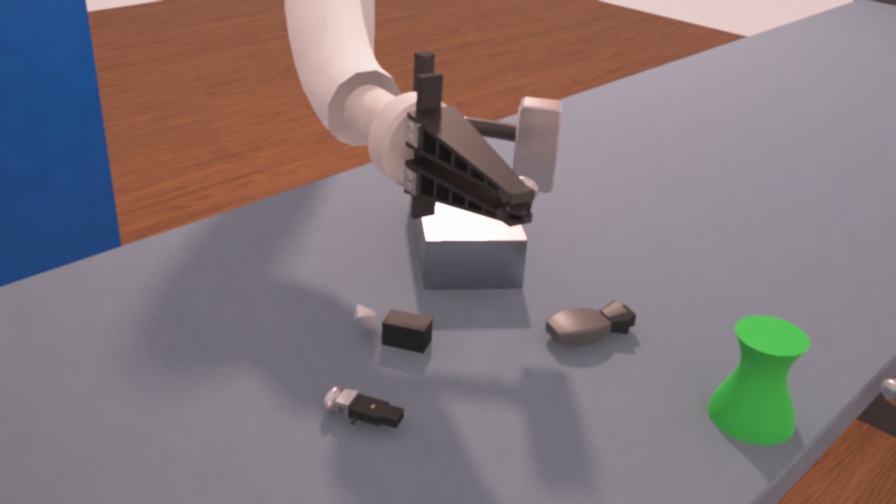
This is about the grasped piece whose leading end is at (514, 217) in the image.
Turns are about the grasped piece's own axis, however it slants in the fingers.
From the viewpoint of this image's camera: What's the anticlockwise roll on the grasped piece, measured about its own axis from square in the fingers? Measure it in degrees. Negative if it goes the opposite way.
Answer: -6.9
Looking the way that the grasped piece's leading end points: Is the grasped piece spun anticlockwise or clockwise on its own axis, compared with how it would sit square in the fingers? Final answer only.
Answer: anticlockwise
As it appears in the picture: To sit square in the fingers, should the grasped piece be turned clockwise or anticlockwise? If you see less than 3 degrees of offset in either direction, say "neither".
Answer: anticlockwise
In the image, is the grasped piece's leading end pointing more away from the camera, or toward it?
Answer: toward
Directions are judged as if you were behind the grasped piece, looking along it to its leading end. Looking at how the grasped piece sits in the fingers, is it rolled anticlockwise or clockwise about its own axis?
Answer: anticlockwise
